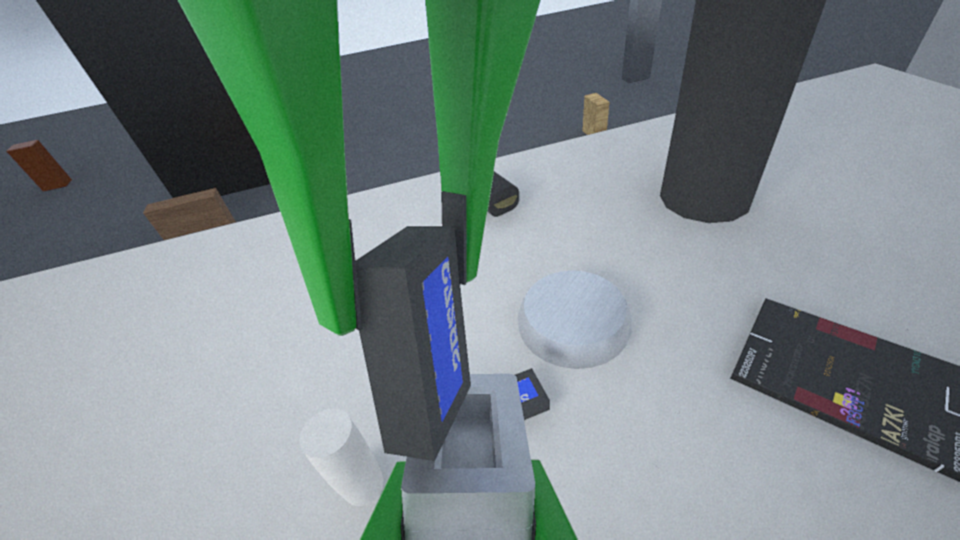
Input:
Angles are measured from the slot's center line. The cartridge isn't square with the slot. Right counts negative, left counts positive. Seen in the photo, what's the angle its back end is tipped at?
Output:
5°
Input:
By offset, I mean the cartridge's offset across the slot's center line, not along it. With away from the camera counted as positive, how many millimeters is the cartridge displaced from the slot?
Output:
-3 mm
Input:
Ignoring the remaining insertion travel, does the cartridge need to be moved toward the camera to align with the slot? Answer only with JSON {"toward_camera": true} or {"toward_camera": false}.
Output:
{"toward_camera": false}
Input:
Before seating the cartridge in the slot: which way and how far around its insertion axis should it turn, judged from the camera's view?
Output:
counterclockwise 17°
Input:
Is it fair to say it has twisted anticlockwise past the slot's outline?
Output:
No
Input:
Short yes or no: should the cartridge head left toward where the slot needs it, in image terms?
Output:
No
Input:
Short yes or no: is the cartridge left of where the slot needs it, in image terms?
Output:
Yes
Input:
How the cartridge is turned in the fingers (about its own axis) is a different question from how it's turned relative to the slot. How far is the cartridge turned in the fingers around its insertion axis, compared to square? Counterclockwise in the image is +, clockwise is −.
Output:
24°
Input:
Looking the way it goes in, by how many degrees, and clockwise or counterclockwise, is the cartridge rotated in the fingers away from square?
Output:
It's rotated 24° counterclockwise away from square.
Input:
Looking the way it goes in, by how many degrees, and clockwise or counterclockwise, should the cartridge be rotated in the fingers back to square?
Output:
It should be rotated 24° clockwise back to square.
